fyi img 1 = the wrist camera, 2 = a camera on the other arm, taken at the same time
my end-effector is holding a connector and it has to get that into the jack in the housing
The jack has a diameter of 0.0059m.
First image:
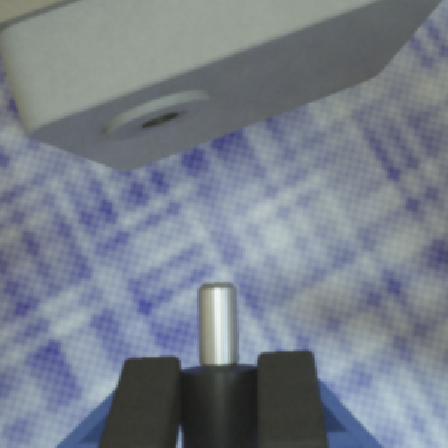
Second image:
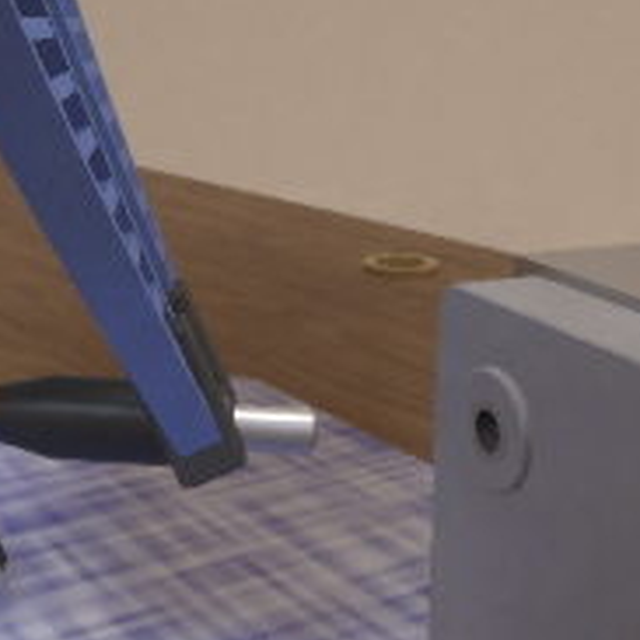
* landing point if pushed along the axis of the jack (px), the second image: (489, 404)
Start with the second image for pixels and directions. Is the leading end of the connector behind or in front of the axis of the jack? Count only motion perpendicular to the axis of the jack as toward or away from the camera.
in front
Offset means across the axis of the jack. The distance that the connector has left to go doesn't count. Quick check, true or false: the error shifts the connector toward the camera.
True
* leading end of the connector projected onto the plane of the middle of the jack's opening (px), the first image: (157, 116)
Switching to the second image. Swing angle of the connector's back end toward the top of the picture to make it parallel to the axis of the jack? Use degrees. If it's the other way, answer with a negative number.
-12.1
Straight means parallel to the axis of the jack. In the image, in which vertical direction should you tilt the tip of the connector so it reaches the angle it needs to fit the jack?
Up
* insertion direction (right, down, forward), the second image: [0.84, -0.10, 0.53]
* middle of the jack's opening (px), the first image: (160, 120)
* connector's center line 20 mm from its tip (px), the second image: (150, 422)
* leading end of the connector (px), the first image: (216, 282)
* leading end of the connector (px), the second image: (316, 431)
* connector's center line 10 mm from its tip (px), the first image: (218, 360)
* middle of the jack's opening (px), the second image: (487, 431)
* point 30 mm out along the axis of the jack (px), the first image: (230, 314)
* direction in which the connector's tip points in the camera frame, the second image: [0.96, 0.07, 0.26]
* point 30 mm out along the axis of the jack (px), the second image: (277, 467)
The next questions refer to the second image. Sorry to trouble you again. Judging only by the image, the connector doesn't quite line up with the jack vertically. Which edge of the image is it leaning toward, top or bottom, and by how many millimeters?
Top, 3.5 mm
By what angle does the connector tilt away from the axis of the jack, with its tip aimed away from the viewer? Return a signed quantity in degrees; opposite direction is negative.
-15.2
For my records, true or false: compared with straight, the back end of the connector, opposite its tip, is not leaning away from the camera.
False
